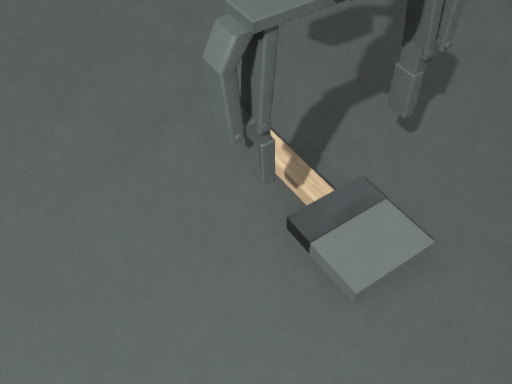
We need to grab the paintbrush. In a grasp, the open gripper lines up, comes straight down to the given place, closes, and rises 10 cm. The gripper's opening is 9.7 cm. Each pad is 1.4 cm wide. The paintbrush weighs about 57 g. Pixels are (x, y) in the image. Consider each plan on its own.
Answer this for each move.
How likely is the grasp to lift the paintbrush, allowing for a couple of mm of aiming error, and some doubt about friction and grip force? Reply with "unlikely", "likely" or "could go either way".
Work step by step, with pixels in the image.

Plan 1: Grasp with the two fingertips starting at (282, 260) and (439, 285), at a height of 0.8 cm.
Way in: clear.
The fingers overlap it by 0.4 cm from their tips.
They meet a corner or a slope.
That's too steep for friction to hold.
Answer: unlikely

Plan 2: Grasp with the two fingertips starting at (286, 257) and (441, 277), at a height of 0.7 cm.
Way in: clear.
The fingers overlap it by 0.5 cm from their tips.
They meet a corner or a slope.
That's too steep for friction to hold.
Answer: unlikely
